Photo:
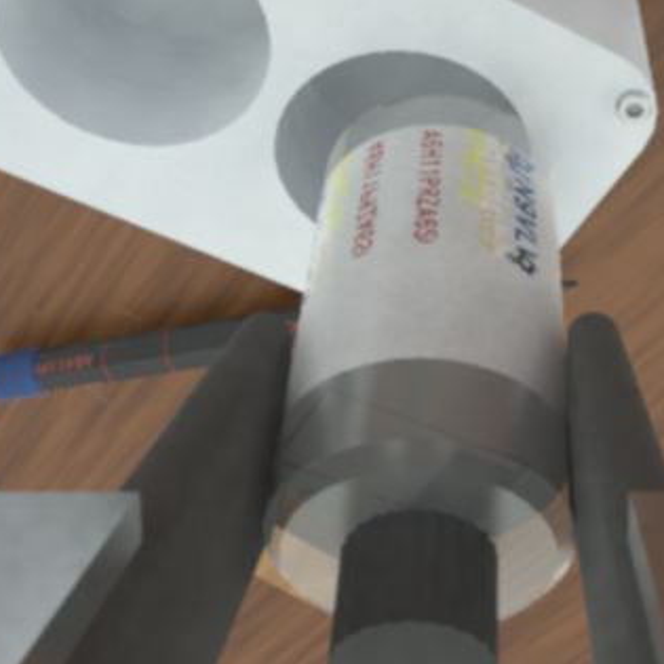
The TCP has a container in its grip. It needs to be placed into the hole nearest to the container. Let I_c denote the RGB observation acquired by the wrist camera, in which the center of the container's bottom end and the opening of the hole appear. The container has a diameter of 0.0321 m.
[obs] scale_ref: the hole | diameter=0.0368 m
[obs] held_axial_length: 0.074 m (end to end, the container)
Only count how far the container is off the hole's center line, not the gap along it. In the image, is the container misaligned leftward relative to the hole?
No
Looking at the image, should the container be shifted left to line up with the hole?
Yes
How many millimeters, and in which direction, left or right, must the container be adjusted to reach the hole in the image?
5.6 mm, left
